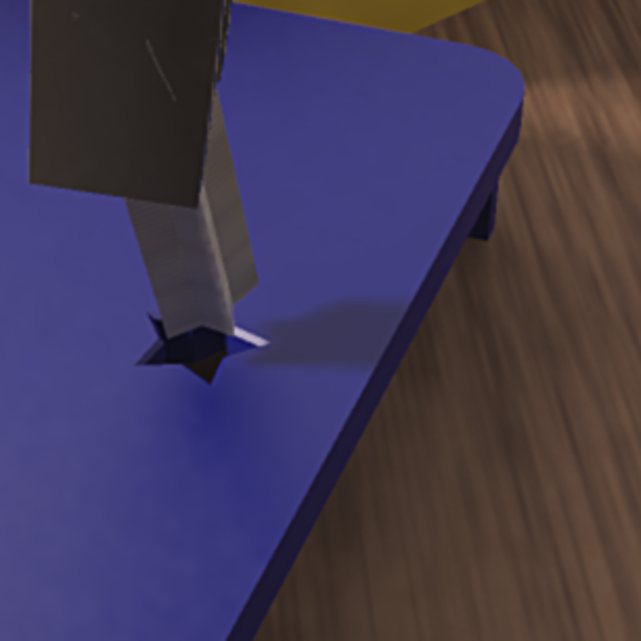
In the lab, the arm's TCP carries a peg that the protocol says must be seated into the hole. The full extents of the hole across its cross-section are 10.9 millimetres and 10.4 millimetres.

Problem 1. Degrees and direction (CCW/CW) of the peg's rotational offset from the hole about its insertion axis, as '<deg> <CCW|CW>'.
19 CCW
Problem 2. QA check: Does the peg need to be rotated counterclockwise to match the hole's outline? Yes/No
No
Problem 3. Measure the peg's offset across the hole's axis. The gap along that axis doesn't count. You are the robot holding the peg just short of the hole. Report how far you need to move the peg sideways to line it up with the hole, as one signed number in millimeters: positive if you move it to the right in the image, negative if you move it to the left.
-0.9 mm
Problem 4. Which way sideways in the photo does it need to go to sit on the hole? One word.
left
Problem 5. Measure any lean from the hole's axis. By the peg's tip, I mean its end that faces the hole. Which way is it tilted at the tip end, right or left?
right
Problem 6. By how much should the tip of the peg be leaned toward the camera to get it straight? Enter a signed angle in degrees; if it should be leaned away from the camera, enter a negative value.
15°
